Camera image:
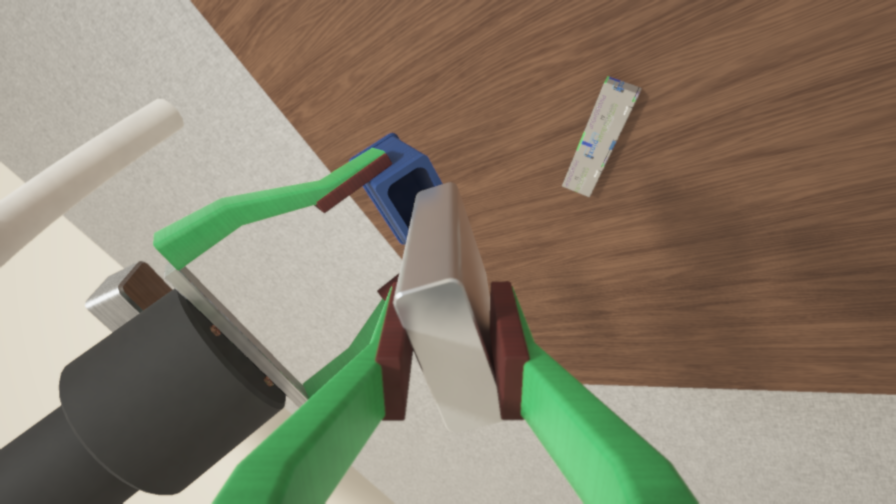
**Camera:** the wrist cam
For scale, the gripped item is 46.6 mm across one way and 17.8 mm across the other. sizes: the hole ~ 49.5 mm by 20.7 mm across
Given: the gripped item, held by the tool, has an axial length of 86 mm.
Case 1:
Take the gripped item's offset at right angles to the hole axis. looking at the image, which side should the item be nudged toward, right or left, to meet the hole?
left
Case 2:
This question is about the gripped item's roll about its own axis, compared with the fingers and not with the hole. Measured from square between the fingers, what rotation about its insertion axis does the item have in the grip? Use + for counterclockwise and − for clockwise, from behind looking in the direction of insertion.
17°
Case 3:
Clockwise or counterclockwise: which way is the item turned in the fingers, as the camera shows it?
counterclockwise
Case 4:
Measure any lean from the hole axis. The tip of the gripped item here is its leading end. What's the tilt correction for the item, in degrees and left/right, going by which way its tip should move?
22° left
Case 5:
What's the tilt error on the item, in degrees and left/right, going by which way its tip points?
22° right
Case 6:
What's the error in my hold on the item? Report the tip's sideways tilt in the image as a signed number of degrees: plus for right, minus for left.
22°
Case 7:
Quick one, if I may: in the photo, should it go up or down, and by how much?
Up, 0.8 mm
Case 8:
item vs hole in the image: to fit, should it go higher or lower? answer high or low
high
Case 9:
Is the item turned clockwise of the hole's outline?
Yes.
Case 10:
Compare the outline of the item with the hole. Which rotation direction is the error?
Clockwise
